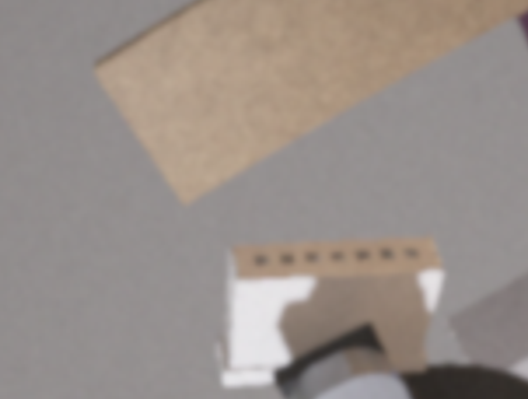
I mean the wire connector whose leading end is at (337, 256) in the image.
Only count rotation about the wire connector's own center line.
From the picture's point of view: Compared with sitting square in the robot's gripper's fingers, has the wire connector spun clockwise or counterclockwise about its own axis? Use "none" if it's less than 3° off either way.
Clockwise
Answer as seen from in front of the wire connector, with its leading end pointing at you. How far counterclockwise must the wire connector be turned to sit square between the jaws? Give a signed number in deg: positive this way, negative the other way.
10
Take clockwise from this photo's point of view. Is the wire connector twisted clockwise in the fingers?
Yes
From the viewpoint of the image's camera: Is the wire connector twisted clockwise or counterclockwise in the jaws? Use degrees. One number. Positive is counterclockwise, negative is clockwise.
-10
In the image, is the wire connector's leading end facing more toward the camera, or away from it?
Toward
